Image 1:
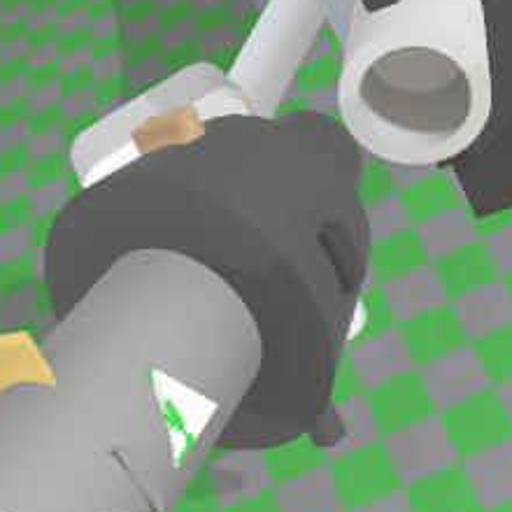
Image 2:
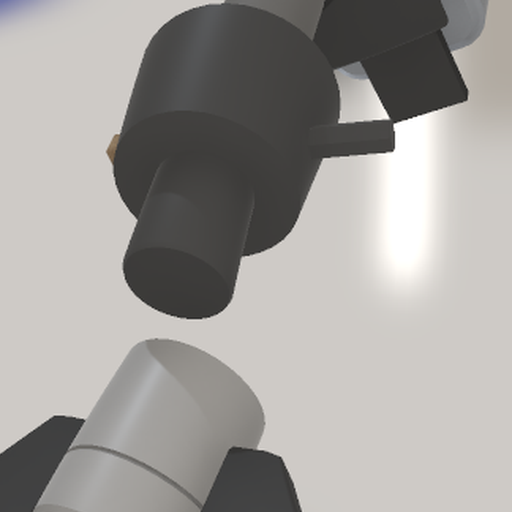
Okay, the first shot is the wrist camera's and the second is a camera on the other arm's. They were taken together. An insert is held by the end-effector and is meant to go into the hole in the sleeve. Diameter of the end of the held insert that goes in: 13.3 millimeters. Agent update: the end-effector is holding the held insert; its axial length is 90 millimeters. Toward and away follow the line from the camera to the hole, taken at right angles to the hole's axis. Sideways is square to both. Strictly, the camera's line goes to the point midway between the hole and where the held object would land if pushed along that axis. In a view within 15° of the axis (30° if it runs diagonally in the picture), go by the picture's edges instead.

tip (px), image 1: (313, 157)
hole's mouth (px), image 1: (414, 98)
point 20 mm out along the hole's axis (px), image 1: (411, 188)
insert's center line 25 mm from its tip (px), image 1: (222, 272)
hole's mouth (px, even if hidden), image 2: (193, 397)
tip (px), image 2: (176, 285)
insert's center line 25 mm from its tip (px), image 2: (222, 138)
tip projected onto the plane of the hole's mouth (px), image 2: (159, 309)
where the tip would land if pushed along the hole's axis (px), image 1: (316, 139)

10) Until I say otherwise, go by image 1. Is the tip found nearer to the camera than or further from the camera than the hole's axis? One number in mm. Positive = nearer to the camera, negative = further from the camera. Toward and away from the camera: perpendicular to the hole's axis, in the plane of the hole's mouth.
-7.4

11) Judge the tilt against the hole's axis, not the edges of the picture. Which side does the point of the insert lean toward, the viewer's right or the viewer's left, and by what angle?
The viewer's right, 16°
